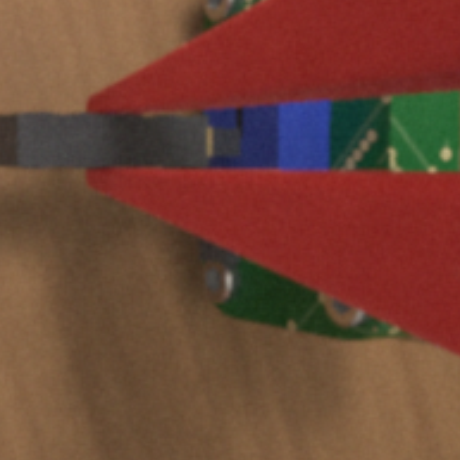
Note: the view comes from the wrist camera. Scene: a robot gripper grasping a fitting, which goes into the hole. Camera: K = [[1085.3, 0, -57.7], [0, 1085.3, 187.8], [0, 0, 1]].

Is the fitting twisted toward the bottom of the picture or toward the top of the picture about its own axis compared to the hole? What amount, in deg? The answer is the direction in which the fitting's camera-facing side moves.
Unclear from this view: probably between 7 deg up and 24 deg down. I'd look again from closer, or from another side.
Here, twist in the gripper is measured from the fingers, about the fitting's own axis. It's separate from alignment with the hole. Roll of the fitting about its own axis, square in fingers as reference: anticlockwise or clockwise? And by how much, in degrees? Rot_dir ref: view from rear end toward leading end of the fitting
Can't tell exactly from this view: probably between 6 deg clockwise and 25 deg anticlockwise. A closer look or another angle would help.
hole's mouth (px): (239, 122)
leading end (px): (238, 142)
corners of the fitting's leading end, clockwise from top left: (236, 128), (240, 128), (240, 156), (236, 156)
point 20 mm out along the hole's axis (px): (109, 119)
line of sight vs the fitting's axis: 51 deg
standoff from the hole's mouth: 0.2 mm
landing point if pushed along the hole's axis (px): (239, 142)
